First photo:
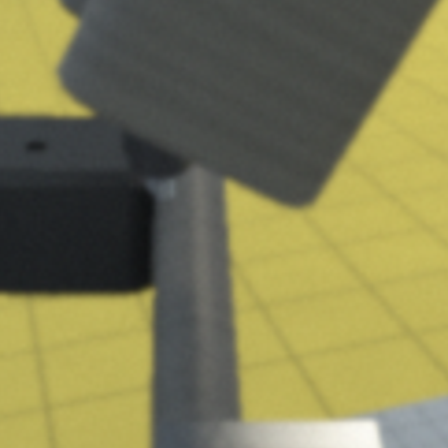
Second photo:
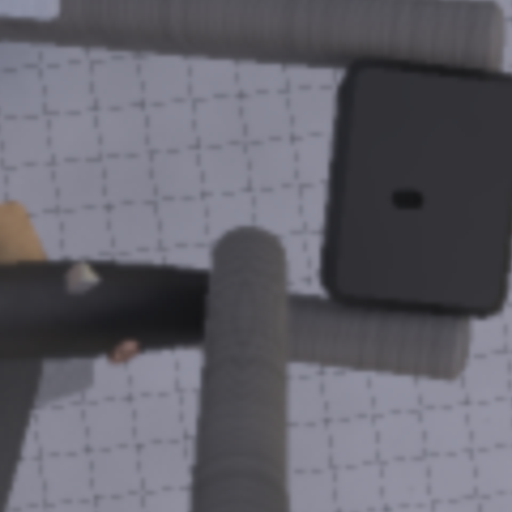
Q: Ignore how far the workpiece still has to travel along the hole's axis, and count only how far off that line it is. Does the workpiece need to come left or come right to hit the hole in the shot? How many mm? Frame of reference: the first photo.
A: Left, 14.5 mm
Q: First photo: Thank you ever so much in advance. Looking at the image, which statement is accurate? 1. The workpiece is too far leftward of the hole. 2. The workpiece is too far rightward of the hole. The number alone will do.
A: 2
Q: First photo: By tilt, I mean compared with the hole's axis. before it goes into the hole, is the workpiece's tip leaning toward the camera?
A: no
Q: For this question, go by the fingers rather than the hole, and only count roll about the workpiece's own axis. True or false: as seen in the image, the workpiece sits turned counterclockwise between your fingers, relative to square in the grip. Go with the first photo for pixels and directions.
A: True
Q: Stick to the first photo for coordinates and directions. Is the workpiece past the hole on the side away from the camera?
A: No
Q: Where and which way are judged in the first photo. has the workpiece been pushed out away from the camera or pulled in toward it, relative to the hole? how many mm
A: pulled in toward the camera, 19.0 mm
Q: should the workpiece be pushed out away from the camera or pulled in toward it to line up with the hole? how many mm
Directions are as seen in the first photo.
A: pushed out away from the camera, 19.0 mm
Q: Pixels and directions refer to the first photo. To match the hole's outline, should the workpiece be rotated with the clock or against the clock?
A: with
